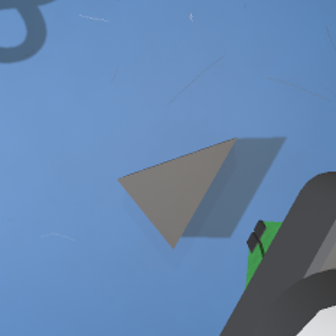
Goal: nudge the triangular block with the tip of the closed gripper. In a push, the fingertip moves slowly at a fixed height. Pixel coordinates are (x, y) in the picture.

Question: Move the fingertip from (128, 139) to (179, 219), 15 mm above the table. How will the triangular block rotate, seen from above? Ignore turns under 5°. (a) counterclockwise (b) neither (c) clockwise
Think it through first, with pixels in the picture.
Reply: In the picture, it goes mostly down.
The center of mass is at (177, 185).
The push's line passes left of the center of mass.
Pushing down, left of the center of mass, turns it counterclockwise.
Answer: a
